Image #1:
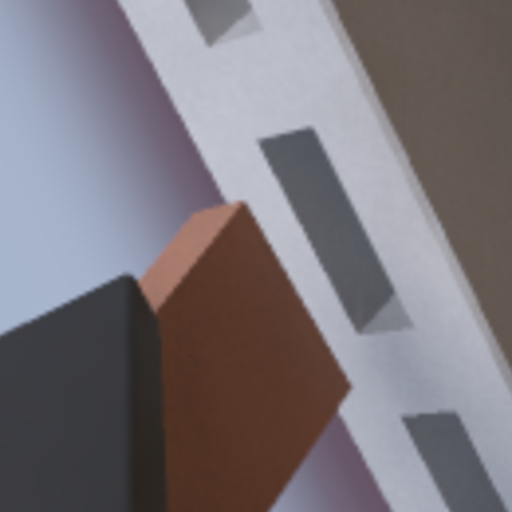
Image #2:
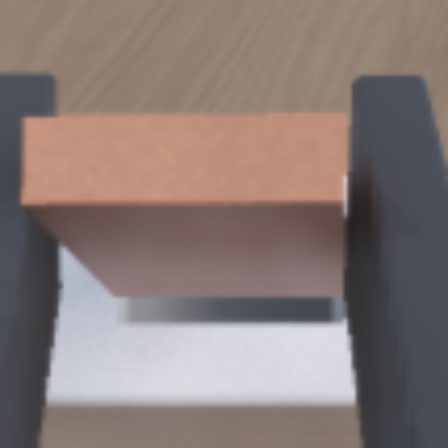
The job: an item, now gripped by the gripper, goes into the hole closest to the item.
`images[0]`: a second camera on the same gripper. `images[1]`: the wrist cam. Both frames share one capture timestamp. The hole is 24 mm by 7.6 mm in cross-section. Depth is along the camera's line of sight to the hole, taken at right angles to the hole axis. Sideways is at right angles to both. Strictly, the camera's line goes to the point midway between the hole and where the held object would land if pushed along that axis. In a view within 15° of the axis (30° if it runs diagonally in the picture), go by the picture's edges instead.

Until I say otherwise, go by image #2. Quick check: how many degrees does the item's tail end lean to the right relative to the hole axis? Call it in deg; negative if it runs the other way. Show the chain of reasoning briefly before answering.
Tip at x=230, y=265
50 mm back along its center line: x=191, y=178
If it were straight, that would be at x=230, y=128
The difference has a component of 39.8 px to the left
At about 13.44 px/mm, that's 39.8 / 13.44 = 3.0 mm
Its tail end leans asin(3.0 / 50) = 3° that way, so its tip points to the right
=> -3
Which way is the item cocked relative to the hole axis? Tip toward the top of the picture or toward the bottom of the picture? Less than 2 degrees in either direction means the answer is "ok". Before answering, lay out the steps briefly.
Tip at x=230, y=265
50 mm back along its center line: x=191, y=178
If it were straight, that would be at x=230, y=128
The difference has a component of 48.3 px toward the bottom of the picture
At about 12.97 px/mm, that's 48.3 / 12.97 = 3.7 mm
Its tail end leans asin(3.7 / 50) = 4° that way, so its tip points toward the top of the picture
=> Up
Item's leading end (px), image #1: x=275, y=300
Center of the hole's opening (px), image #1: x=336, y=235
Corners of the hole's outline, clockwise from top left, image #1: x=256, y=140, x=312, y=125, x=414, y=328, x=357, y=335
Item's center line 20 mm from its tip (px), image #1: x=180, y=429
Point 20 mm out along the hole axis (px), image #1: x=231, y=347
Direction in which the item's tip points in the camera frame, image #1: [0.50, -0.66, 0.56]
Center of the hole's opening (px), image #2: x=230, y=288
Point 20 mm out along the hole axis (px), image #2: x=230, y=248
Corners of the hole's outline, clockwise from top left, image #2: x=117, y=253, x=344, y=253, x=345, y=324, x=116, y=324
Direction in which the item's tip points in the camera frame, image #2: [0.10, 0.17, 0.98]
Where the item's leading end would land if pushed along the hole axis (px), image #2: x=230, y=289
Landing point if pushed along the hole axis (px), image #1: x=336, y=235
